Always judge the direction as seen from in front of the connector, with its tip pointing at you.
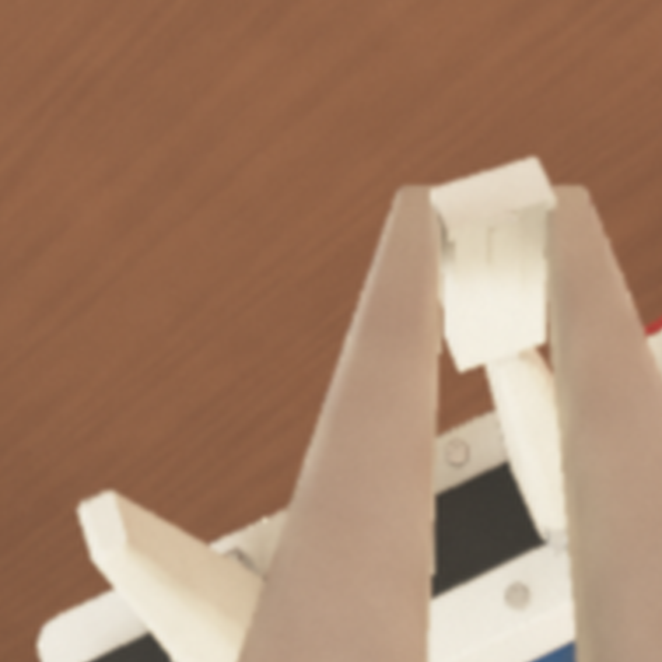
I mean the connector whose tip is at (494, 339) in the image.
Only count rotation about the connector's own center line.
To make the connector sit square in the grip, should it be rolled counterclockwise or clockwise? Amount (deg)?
20.2° counterclockwise
